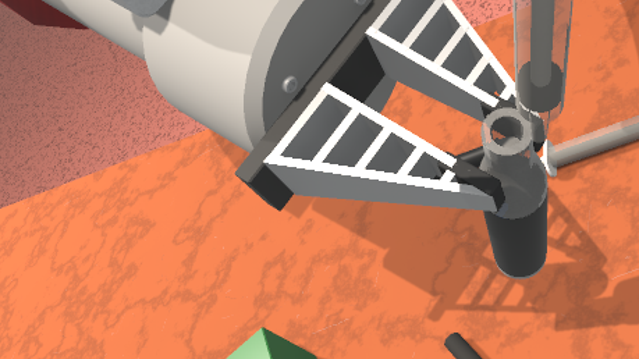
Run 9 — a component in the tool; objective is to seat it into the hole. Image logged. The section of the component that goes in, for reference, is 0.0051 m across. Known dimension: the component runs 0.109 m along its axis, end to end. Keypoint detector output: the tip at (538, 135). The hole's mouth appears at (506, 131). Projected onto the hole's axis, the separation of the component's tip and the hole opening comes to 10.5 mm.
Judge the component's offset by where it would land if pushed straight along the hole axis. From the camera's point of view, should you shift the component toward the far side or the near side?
The far side
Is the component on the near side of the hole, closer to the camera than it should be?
Yes
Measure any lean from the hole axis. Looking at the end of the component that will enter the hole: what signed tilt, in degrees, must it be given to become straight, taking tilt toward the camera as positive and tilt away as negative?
-3.4°
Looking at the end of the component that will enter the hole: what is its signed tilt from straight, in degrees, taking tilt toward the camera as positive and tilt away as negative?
3.4°
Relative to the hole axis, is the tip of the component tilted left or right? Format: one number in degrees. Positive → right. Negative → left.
-1.4
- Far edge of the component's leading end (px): (538, 128)
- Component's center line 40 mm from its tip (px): (541, 35)
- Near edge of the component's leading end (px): (539, 142)
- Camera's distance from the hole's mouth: 19.3 cm
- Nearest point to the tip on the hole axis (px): (504, 112)
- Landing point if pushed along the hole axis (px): (539, 152)
